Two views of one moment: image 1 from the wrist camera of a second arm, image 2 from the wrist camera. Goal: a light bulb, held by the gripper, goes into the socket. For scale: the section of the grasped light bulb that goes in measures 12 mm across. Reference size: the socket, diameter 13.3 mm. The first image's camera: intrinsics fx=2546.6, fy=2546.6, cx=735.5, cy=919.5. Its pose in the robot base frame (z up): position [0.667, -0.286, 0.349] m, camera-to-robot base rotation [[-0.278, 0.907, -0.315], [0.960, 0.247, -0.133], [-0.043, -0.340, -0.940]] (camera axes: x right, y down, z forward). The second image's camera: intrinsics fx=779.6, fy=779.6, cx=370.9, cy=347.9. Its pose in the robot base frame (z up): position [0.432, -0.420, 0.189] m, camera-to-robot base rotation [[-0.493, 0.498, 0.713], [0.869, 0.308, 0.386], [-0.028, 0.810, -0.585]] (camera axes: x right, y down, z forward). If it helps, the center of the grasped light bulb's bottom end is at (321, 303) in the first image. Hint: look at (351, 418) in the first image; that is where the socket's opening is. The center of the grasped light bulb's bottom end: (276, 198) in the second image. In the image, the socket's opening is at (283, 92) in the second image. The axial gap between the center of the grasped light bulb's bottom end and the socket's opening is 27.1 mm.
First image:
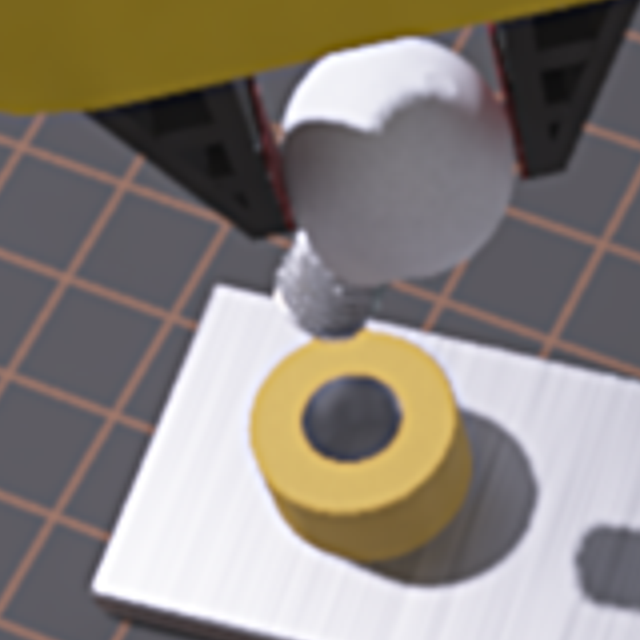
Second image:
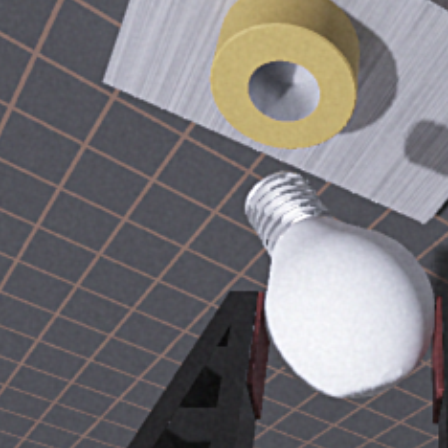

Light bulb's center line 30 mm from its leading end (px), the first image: (408, 142)
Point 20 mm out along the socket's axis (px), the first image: (321, 331)
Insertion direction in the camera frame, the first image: [0.04, 0.34, 0.94]
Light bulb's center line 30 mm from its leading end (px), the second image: (359, 327)
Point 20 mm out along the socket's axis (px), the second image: (272, 164)
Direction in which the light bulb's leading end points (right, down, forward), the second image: [-0.47, -0.73, 0.50]
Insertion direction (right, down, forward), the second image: [0.03, -0.81, 0.59]
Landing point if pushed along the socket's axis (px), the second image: (291, 97)
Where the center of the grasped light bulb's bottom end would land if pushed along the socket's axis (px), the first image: (362, 423)

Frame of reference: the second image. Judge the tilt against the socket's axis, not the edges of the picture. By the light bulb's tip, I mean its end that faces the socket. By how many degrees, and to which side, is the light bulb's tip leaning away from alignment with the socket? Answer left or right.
29 degrees, left

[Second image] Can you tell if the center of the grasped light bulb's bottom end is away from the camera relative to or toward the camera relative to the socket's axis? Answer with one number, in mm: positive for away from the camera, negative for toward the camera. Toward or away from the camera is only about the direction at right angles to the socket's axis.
0.7

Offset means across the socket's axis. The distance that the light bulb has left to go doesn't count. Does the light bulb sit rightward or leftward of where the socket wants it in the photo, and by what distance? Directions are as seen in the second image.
Rightward, 1.5 mm

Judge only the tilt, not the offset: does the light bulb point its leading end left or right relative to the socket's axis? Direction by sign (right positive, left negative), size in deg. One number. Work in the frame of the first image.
-29
